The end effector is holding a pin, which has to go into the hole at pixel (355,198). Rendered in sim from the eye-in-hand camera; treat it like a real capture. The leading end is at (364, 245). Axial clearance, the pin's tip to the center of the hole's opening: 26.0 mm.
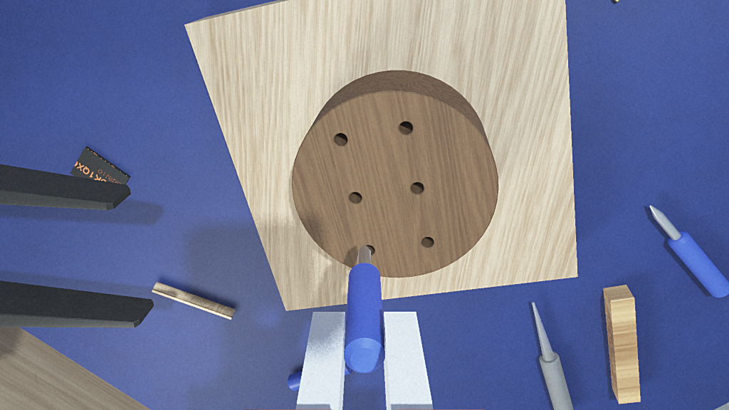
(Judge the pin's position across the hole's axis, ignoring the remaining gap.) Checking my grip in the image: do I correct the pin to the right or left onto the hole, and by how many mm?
Left, 8.6 mm
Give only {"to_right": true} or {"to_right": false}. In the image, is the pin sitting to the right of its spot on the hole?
{"to_right": true}
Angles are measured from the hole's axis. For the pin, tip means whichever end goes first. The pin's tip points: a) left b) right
a
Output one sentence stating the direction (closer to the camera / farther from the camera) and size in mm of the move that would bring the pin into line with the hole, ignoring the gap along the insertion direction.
Move it 8.3 mm closer to the camera.
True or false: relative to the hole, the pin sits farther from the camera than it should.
True
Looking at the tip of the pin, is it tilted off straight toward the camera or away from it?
Away
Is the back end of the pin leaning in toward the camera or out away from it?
toward
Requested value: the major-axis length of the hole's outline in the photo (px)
13 px
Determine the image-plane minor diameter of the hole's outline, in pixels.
11 px
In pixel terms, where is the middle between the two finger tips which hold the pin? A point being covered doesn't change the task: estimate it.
(364, 331)
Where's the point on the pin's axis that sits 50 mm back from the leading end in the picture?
(364, 303)
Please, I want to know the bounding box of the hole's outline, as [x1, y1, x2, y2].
[349, 192, 361, 204]
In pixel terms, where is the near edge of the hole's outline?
(356, 192)
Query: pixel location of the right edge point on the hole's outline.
(361, 199)
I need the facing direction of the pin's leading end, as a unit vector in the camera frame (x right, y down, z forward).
[0.00, -0.33, 0.94]
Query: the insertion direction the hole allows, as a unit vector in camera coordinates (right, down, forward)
[0.10, -0.46, 0.88]
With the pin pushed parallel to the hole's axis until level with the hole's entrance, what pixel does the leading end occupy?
(369, 216)
